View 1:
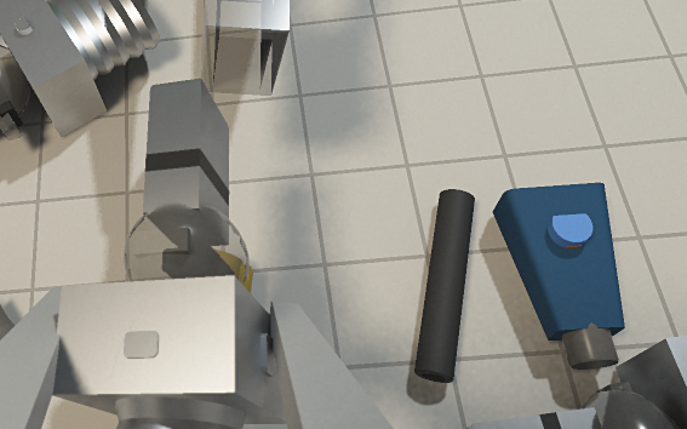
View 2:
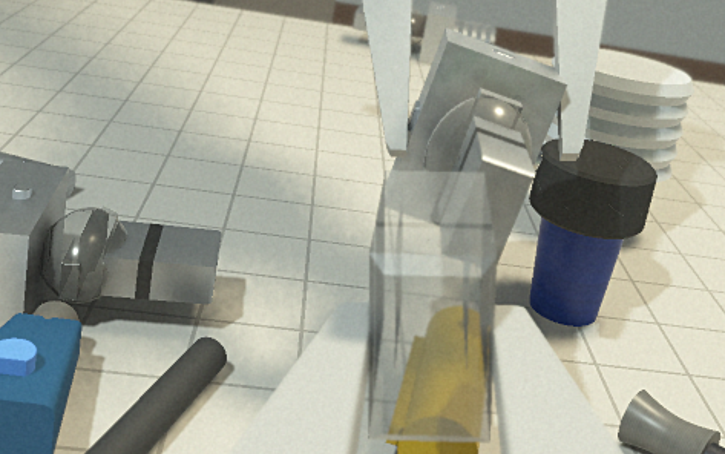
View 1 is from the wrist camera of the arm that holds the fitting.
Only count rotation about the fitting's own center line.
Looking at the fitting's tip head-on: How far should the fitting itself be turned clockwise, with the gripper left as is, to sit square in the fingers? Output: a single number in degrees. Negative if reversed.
-19
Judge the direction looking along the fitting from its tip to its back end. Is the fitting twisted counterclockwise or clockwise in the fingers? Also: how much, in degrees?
19° clockwise
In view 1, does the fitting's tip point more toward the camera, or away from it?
away
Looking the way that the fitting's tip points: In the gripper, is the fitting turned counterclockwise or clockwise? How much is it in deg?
19° counterclockwise
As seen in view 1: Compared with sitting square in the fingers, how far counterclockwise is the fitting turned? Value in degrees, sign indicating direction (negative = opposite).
19
